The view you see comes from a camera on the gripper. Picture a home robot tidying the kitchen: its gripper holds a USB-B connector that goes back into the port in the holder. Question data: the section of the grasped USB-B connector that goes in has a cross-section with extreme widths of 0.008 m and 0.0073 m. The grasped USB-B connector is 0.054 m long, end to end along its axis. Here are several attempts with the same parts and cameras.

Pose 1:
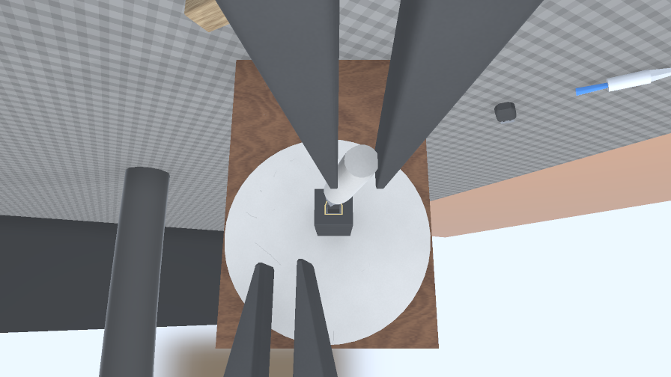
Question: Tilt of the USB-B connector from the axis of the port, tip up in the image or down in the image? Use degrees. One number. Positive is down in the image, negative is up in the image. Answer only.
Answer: 1
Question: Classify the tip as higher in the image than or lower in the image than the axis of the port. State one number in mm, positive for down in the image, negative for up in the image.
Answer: -1
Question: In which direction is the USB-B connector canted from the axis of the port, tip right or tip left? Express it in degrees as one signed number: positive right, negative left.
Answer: -11

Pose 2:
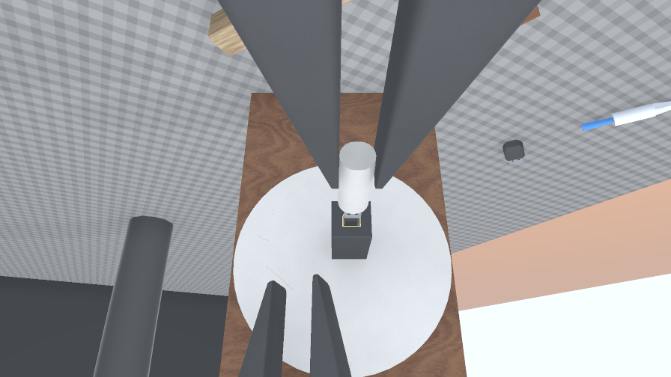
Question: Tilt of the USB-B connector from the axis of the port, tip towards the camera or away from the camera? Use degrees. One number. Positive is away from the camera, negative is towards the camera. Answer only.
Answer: 0
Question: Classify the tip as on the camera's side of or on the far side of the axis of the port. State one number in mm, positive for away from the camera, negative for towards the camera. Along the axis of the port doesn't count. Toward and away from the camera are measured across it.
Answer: 0
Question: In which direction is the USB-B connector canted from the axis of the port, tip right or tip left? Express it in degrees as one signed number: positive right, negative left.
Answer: 0

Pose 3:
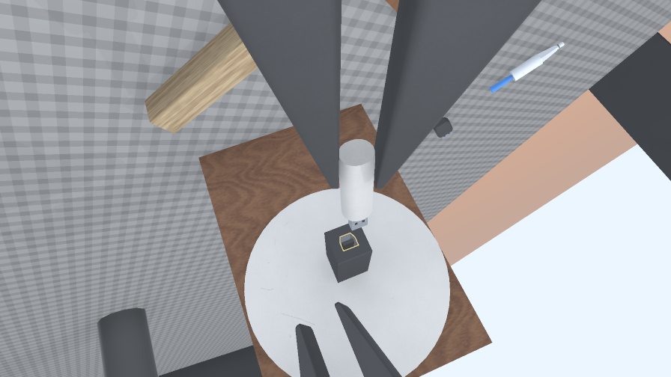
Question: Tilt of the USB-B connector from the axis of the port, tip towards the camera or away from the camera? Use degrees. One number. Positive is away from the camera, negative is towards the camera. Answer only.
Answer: -6
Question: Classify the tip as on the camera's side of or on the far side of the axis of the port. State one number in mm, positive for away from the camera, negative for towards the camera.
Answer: 0
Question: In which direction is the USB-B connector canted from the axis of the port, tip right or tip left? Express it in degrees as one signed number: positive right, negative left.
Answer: 3

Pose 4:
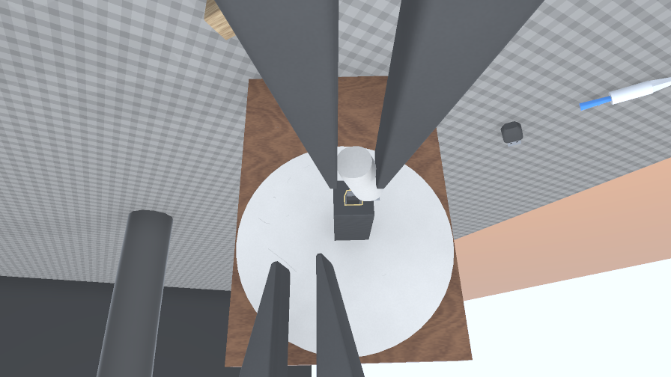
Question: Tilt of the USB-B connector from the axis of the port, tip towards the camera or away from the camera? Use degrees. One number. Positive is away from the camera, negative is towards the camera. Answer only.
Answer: 13
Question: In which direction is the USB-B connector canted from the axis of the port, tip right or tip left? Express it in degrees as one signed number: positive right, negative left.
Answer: 10

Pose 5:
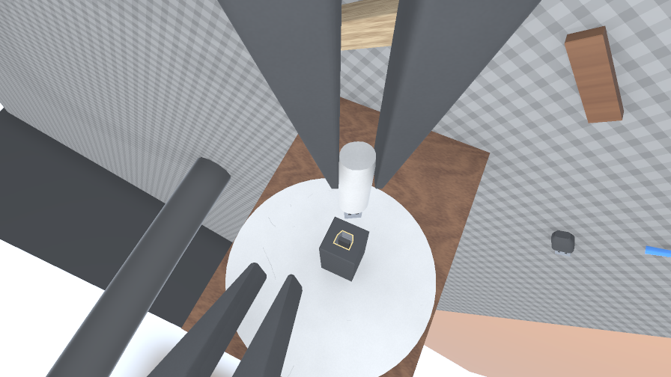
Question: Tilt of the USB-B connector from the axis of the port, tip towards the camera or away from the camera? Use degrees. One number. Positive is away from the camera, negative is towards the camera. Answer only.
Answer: 0
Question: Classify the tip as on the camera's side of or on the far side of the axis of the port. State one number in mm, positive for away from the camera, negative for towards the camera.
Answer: 8
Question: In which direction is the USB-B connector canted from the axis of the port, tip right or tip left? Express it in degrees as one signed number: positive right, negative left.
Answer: 0

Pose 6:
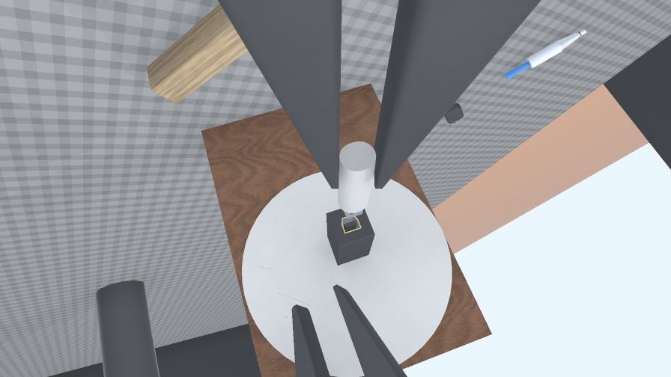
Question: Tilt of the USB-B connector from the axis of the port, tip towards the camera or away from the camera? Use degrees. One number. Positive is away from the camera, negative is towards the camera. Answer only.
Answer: 0
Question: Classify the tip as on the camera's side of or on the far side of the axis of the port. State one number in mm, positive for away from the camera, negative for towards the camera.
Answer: 0
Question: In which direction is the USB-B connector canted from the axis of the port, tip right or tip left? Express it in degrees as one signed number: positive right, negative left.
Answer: 0

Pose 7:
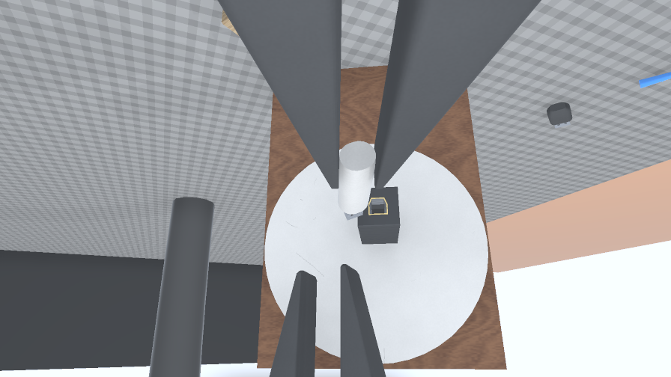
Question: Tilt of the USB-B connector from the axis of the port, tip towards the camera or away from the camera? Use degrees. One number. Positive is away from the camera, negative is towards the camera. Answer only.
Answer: -4
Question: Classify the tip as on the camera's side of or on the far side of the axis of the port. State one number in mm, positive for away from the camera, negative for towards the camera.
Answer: -1
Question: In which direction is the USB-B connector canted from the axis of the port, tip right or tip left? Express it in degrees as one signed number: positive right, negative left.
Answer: -7

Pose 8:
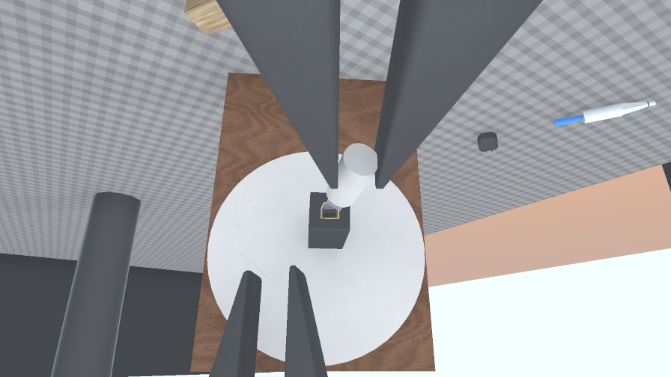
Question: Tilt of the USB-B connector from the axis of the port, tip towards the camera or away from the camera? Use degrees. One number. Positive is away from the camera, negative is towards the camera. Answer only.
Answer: 2
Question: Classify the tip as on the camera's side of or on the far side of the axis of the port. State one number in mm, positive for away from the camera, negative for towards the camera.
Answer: 3
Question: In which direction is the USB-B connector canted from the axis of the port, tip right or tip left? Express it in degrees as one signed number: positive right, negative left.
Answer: -5
